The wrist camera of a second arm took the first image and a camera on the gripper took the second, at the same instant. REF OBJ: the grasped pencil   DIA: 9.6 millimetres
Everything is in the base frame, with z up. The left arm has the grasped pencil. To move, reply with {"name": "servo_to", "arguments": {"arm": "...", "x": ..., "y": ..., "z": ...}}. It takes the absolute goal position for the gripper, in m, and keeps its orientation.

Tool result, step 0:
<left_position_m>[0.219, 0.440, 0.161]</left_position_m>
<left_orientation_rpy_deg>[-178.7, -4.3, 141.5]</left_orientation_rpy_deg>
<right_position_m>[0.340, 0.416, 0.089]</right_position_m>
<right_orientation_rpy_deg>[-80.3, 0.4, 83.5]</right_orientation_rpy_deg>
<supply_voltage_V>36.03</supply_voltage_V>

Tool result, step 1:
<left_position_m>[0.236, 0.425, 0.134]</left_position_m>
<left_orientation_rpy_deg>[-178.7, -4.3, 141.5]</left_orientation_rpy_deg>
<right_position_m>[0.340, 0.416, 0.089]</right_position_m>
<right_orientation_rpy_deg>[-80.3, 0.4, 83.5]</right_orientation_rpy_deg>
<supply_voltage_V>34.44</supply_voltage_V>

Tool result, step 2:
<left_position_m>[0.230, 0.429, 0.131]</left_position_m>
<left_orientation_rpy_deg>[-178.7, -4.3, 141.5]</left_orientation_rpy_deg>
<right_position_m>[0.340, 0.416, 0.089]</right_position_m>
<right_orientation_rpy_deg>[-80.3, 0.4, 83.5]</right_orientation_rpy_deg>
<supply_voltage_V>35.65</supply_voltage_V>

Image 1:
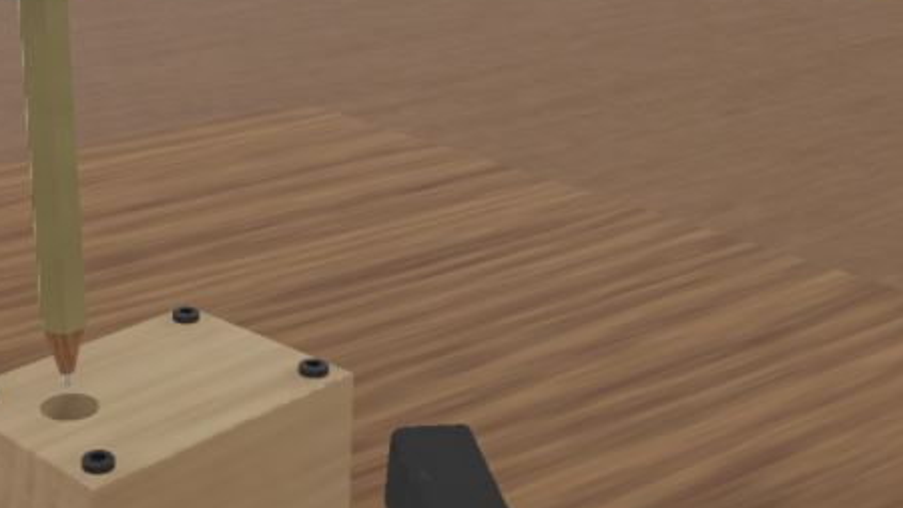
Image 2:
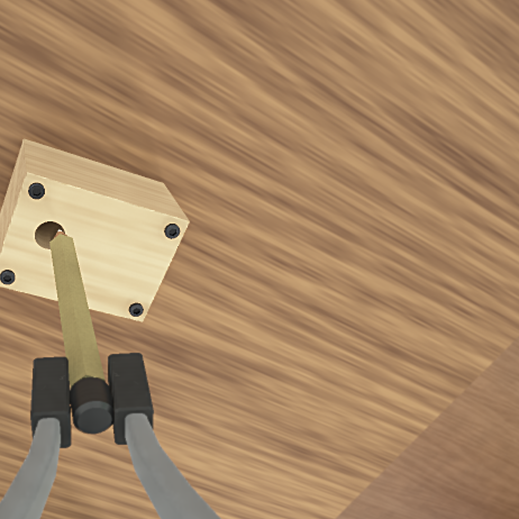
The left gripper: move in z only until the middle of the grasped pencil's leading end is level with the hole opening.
{"name": "servo_to", "arguments": {"arm": "left", "x": 0.230, "y": 0.429, "z": 0.129}}

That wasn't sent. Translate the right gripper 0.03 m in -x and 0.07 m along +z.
{"name": "servo_to", "arguments": {"arm": "right", "x": 0.310, "y": 0.416, "z": 0.159}}
